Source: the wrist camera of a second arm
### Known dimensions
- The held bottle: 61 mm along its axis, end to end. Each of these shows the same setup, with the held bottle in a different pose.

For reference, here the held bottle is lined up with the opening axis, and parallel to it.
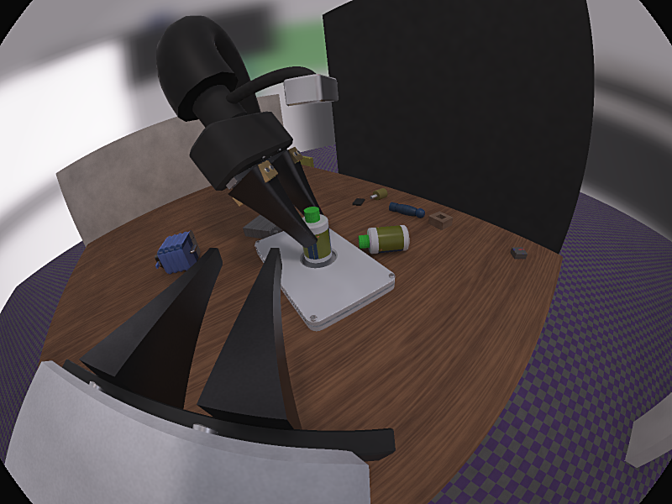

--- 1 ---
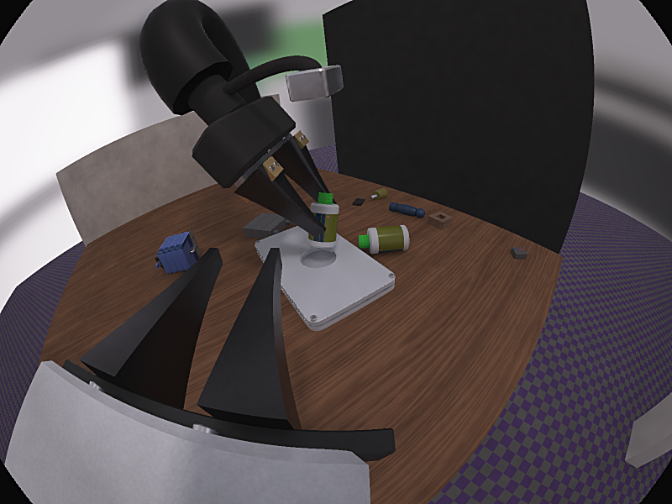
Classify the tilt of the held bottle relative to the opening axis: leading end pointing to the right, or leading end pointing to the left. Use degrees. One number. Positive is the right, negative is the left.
-12.9
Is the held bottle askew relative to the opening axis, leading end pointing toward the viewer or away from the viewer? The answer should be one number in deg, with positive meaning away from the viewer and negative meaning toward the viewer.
-17.1
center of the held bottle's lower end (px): [321, 244]
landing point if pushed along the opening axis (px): [322, 253]

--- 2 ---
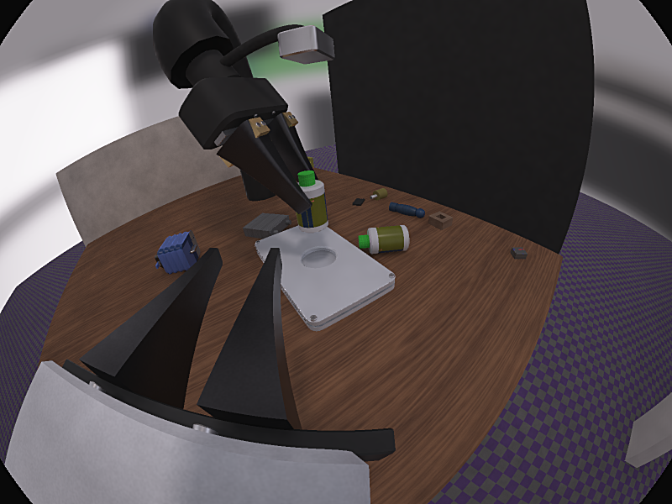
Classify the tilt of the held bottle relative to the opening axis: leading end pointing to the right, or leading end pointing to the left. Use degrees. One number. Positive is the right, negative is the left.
-0.2
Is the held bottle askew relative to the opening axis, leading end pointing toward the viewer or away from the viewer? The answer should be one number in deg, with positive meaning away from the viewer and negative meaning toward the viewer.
-0.4
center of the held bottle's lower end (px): [313, 226]
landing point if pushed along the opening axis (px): [318, 257]

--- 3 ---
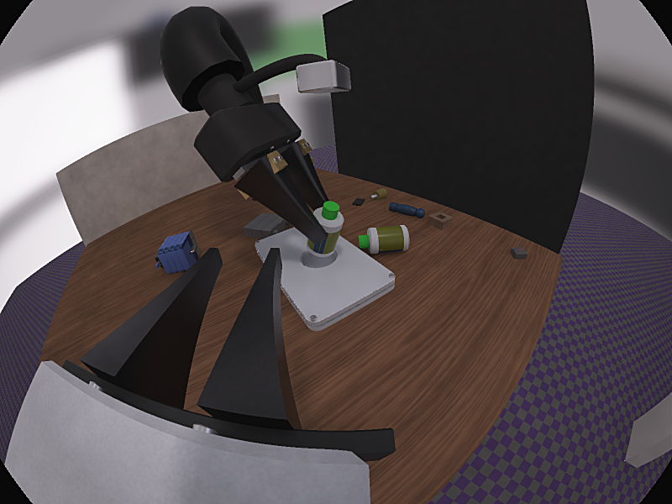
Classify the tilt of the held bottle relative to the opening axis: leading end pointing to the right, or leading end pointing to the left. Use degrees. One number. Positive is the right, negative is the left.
-16.4
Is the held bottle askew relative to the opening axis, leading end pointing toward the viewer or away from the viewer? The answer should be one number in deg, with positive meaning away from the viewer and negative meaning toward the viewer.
14.7
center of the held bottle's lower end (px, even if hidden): [320, 247]
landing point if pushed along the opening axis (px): [321, 256]

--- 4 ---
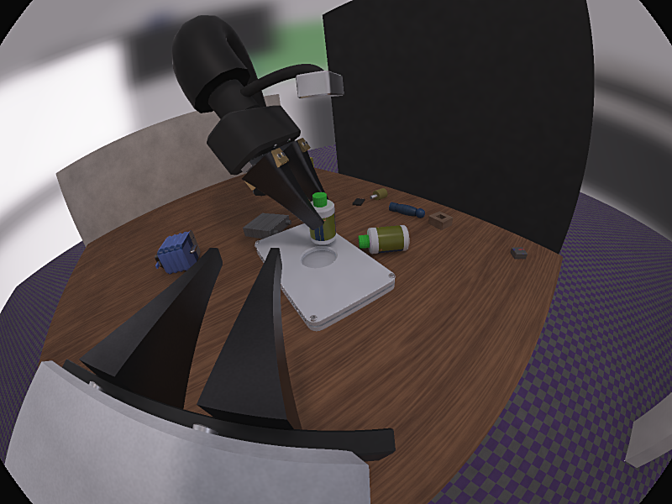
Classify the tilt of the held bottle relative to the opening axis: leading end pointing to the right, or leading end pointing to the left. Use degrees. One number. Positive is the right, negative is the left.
-1.8
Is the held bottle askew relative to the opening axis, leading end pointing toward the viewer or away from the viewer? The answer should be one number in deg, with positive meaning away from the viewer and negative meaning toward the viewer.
4.7
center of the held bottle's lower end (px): [323, 238]
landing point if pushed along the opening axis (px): [324, 242]

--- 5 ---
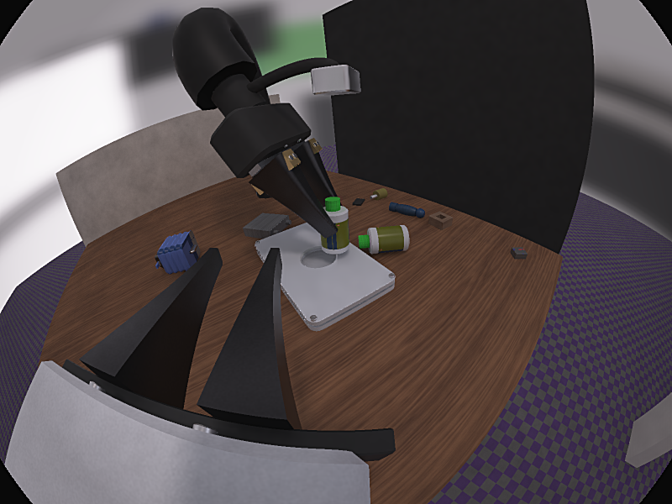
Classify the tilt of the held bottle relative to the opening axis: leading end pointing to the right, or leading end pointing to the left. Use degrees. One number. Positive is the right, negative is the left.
-2.5
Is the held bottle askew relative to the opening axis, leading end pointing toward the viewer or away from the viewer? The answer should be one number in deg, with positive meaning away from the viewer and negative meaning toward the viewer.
-4.9
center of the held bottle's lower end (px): [335, 248]
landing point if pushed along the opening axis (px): [336, 253]

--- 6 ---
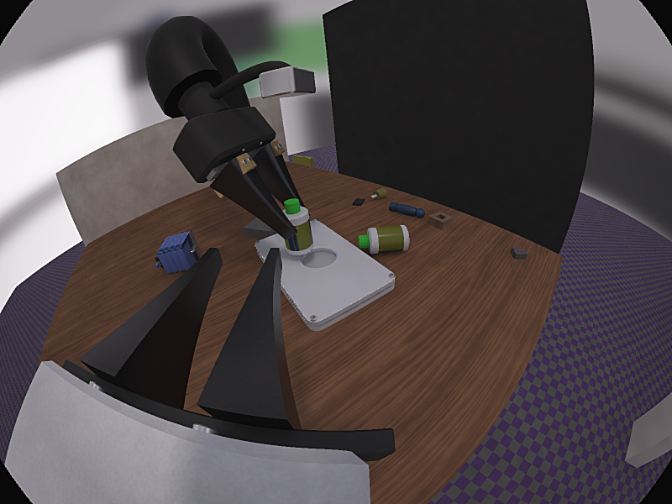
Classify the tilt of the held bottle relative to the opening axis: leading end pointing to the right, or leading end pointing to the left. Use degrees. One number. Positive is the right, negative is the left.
0.0
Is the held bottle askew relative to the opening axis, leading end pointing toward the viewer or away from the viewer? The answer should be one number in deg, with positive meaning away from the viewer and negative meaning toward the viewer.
0.0
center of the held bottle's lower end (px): [300, 248]
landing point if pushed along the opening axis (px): [301, 255]

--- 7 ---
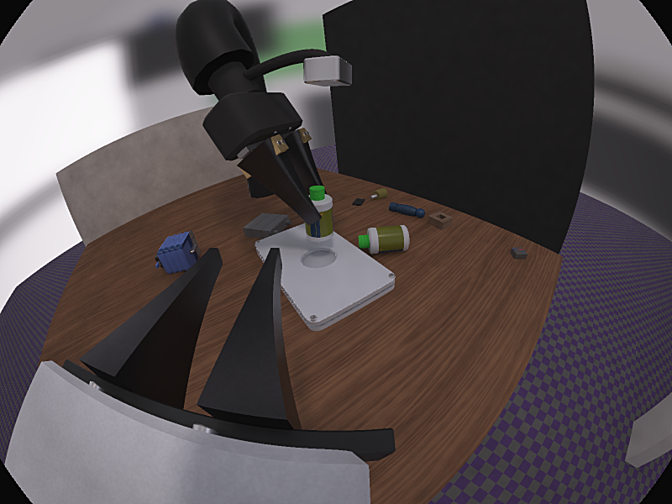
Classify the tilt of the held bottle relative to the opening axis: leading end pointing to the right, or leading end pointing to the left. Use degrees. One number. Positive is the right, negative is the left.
-3.9
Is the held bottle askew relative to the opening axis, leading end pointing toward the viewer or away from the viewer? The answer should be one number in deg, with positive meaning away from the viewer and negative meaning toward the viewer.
0.6
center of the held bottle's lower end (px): [319, 235]
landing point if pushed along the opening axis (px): [321, 249]
